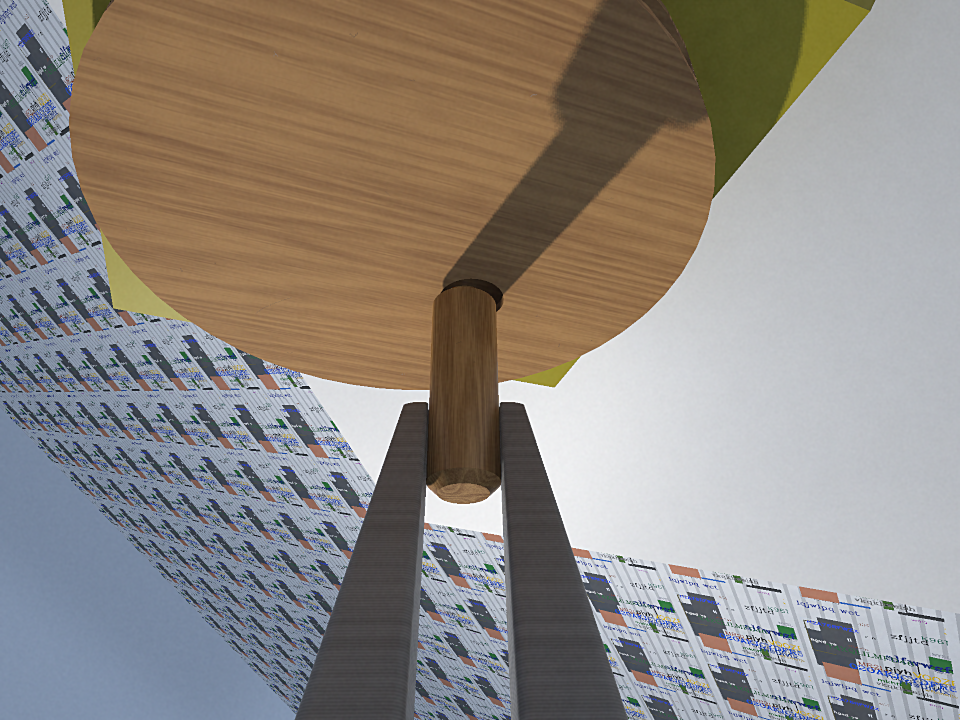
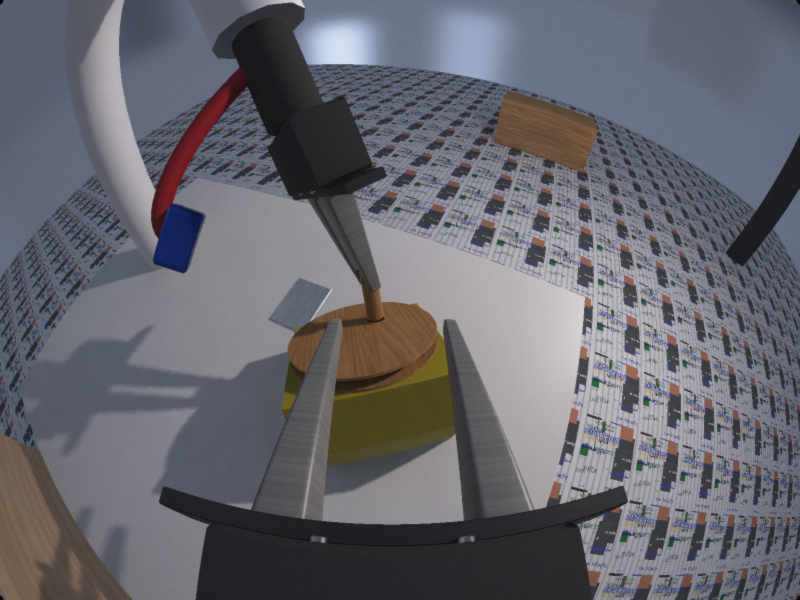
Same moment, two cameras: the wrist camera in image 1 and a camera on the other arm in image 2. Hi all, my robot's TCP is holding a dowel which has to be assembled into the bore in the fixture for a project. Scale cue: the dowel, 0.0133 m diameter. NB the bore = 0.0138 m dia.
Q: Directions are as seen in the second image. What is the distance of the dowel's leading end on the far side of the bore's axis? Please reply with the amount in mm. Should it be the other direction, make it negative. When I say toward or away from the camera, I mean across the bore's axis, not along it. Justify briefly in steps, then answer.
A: The second image: tip at (375, 319), bore at (375, 318)
The first image: tip at (464, 299), bore at (471, 300)
Let g be the gap along the axis, d the offset away from the second image's camera, and s the offset to the right in the second image
s ≈ -0.1 mm
In the second image it looks -0.2 mm out along the axis: 0.91 g + 0.43 d = -0.2
In the first image it looks -1.5 mm across the axis (right is positive): 0.92 d - 0.39 s = -1.5
Solving: g = 0.6 mm, d = -1.7 mm
Final answer: -1.7
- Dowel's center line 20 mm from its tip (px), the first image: (464, 380)
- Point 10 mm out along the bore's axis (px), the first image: (471, 338)
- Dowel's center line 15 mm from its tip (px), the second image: (372, 301)
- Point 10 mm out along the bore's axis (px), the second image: (374, 307)
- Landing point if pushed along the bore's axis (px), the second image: (375, 319)
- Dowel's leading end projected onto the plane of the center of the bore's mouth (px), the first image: (464, 297)
